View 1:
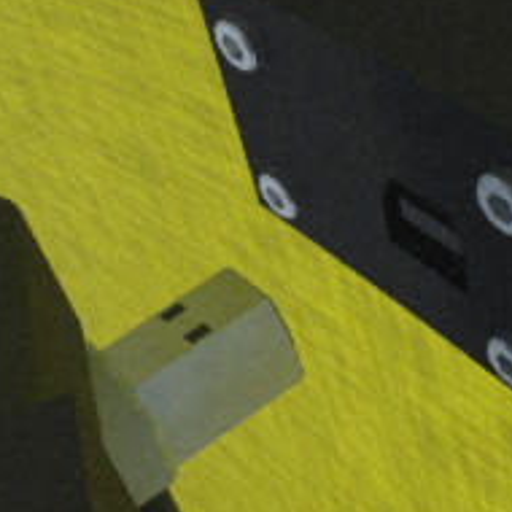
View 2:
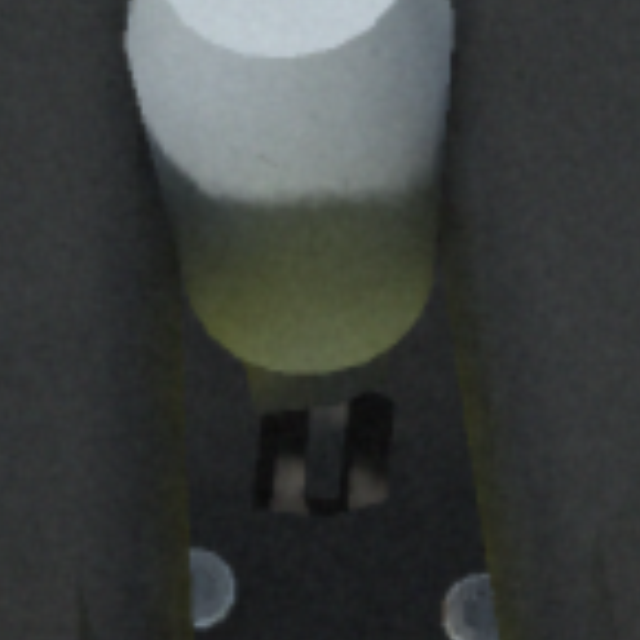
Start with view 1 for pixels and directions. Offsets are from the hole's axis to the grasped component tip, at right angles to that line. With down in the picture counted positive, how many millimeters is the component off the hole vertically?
-2 mm
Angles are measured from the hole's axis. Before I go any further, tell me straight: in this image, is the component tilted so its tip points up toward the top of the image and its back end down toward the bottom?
No
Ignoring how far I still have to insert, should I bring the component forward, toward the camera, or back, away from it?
I should bring it forward.
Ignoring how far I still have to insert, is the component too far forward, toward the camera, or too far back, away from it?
It's too far back.
